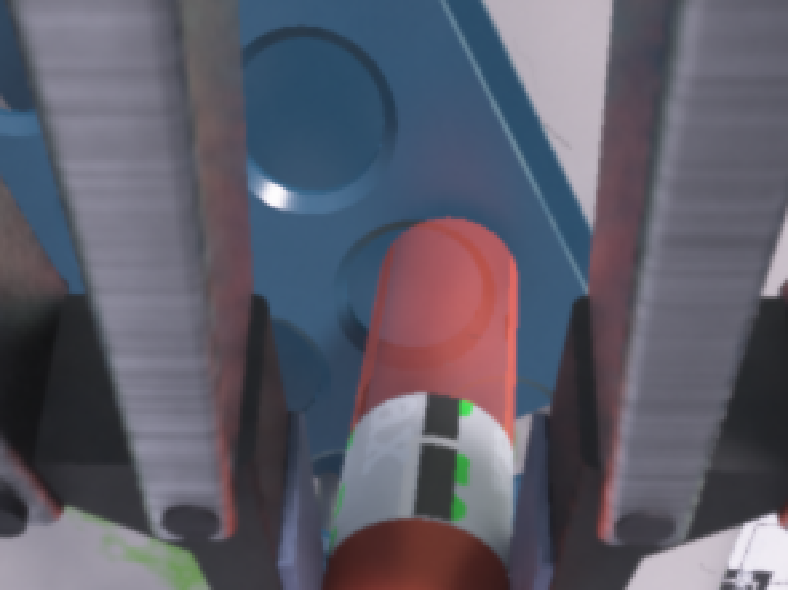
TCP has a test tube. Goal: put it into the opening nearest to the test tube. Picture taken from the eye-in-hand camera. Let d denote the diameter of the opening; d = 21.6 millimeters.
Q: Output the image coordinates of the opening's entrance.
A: [413, 299]
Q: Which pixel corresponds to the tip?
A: [448, 280]
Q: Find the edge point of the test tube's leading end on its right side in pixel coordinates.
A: [510, 283]
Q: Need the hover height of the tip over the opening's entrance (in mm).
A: 2.1 mm
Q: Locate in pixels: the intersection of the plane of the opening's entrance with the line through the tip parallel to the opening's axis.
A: [448, 273]
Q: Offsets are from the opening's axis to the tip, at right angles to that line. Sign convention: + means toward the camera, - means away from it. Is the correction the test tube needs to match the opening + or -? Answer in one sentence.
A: The correction is -.
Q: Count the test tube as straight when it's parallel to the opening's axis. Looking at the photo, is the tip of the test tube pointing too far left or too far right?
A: It's pointing too far right.
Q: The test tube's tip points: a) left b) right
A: b
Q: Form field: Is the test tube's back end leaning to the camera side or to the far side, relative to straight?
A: The back end leans 2° to the far side.
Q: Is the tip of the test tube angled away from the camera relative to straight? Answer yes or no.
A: no
